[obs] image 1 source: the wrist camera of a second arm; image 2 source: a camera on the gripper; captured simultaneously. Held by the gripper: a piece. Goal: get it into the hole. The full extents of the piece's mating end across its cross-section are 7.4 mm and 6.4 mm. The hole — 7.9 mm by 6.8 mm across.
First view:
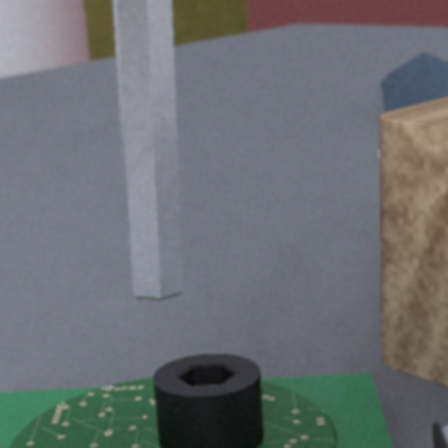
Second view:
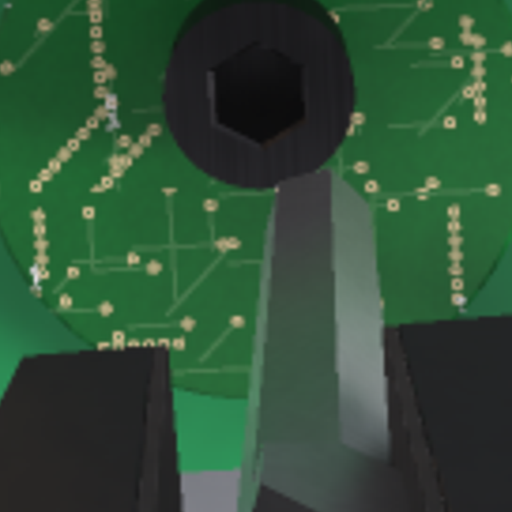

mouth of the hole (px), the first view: (206, 374)
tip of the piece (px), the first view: (156, 293)
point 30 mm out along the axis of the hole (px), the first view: (190, 157)
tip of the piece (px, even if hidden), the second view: (317, 216)
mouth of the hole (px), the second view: (259, 95)
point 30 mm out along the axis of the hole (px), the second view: (257, 215)
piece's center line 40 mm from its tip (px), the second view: (318, 459)
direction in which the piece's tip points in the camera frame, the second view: [0.02, -0.10, 0.99]
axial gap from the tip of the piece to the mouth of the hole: 13 mm
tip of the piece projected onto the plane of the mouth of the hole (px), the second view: (311, 163)
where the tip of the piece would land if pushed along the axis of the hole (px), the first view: (164, 387)
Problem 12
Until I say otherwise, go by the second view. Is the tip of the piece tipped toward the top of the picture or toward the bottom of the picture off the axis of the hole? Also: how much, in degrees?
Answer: down, 2 degrees
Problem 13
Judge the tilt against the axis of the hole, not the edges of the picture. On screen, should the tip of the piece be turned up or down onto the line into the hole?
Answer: up
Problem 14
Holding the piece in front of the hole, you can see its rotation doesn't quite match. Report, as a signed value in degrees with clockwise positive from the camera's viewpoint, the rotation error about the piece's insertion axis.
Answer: +17 degrees
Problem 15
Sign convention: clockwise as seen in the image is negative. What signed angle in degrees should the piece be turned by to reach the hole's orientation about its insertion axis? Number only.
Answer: 17
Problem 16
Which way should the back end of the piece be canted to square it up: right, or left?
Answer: It should be canted right.
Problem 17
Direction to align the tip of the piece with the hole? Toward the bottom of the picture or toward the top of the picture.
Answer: up
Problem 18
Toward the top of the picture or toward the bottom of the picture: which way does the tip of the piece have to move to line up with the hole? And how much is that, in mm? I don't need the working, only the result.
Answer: up, 5 mm
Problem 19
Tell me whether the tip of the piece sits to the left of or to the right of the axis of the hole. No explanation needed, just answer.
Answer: right
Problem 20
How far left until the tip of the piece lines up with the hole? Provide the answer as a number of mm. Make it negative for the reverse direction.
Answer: 4
